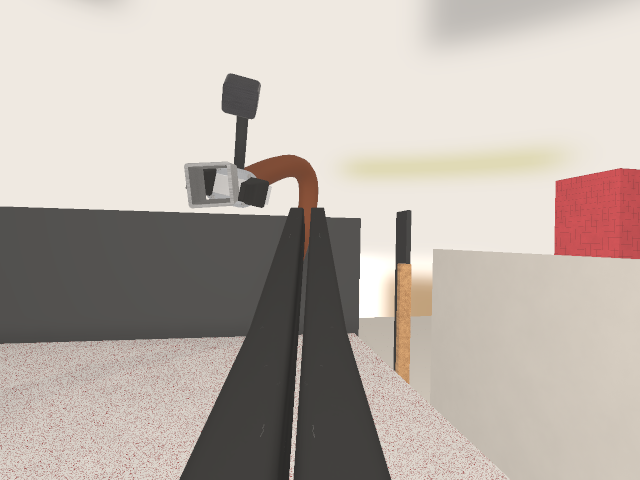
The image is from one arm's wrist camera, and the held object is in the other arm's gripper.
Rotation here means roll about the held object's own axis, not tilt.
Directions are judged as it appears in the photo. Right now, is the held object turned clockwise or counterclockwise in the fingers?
counterclockwise
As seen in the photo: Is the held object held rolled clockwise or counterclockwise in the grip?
counterclockwise
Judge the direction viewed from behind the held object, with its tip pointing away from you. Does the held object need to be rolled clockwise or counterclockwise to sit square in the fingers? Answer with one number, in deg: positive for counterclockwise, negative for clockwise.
17
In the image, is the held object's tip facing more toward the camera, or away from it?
toward
